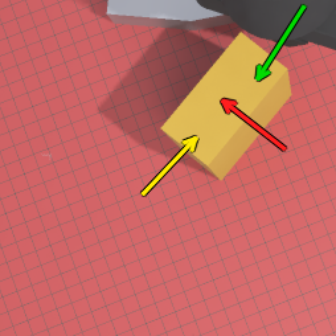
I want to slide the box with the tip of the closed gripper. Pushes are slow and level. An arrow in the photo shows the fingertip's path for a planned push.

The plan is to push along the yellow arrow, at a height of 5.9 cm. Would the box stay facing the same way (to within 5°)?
Yes.
